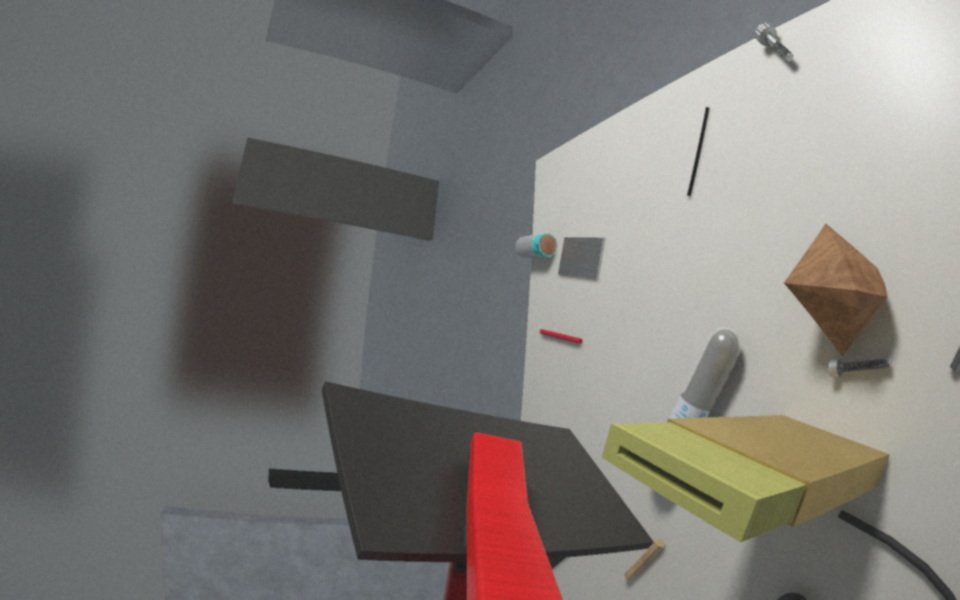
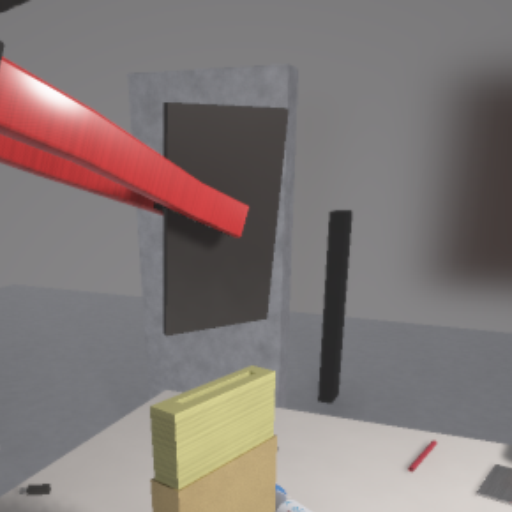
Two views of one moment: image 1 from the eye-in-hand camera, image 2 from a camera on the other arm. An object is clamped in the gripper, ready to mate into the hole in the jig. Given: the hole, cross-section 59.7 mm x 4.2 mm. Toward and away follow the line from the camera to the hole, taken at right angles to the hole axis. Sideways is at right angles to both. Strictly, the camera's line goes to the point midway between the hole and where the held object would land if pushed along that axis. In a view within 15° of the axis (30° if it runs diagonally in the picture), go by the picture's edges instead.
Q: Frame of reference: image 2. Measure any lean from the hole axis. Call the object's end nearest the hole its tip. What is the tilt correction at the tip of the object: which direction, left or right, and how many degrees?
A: Right, 4°
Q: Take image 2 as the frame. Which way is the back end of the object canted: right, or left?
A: It's canted right.
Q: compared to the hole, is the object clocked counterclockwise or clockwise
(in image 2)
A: clockwise
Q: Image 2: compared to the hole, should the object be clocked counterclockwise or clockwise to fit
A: counterclockwise
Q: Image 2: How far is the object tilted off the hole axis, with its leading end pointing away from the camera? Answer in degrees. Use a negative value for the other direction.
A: +8
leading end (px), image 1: (606, 484)
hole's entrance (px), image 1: (665, 476)
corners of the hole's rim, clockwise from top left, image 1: (619, 445), (723, 503), (719, 513), (617, 453)
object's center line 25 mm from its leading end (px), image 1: (556, 481)
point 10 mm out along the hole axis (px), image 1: (648, 479)
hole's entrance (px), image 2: (218, 386)
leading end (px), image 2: (217, 326)
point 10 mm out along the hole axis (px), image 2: (218, 368)
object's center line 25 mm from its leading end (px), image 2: (220, 277)
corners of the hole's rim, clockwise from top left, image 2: (176, 401), (250, 371), (256, 372), (182, 403)
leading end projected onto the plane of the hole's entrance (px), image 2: (218, 385)
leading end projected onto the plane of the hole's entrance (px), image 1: (665, 477)
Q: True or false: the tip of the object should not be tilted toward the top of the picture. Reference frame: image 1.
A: False
